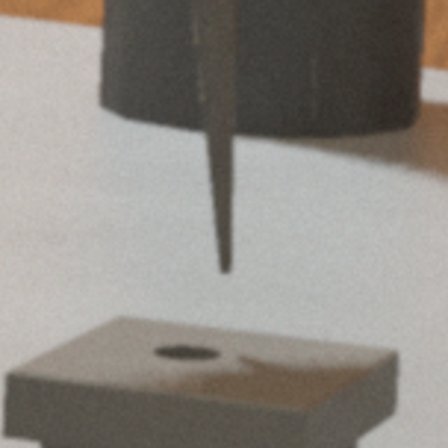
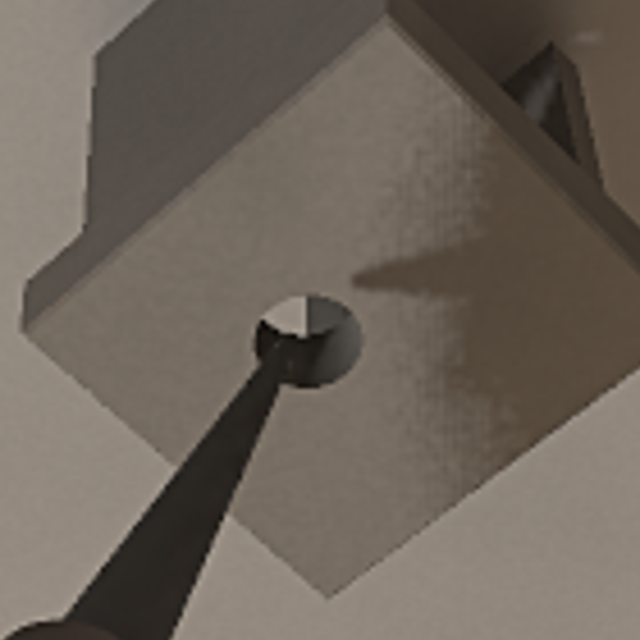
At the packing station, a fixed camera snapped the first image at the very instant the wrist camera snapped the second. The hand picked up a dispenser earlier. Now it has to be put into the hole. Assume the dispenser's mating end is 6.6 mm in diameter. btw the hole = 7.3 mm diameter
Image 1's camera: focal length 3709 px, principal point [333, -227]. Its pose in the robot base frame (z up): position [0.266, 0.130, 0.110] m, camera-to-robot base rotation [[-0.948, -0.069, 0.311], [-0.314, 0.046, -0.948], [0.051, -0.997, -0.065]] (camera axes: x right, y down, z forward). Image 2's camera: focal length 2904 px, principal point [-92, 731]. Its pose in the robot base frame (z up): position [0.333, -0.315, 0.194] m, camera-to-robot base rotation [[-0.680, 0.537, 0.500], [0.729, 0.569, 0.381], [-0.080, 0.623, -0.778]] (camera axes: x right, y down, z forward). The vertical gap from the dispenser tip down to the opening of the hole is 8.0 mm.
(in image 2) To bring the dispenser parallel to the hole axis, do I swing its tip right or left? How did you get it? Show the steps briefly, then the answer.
Tip at [290, 341]
30 mm back along its center line: [146, 583]
If it were straight, that would be at [301, 616]
The difference has a component of 153.6 px left
At about 17.73 px/mm, that's 153.6 / 17.73 = 8.7 mm
Its rear end leans asin(8.7 / 30) = 17° that way, so its tip points right
Answer: Left
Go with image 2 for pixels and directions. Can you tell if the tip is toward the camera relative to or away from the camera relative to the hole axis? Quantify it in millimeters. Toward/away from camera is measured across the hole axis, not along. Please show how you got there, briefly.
Image 2: tip at [290, 341], hole at [308, 342]
Image 1: tip at [225, 273], hole at [187, 353]
Let g be the gap along the axis, d the offset away from image 2's camera, and s the offset to the right in image 2
s ≈ -1.2 mm
In image 2 it looks -0.1 mm out along the axis: 0.52 g + 0.86 d = -0.1
In image 1 it looks 8.6 mm out along the axis: 0.98 g - 0.11 d - 0.19 s = 8.6
Solving: g = 8.0 mm, d = -4.9 mm
Answer: Toward, 4.9 mm
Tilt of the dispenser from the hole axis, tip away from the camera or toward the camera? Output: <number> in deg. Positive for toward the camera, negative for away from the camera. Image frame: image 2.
-4
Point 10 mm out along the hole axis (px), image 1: [192, 260]
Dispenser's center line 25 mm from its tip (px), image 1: [215, 42]
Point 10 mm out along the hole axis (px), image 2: [312, 422]
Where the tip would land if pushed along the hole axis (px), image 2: [287, 279]
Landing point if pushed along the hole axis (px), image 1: [222, 347]
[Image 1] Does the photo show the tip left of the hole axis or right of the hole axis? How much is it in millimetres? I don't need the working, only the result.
Right, 3.7 mm
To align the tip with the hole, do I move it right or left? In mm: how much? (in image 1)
Left, 3.7 mm
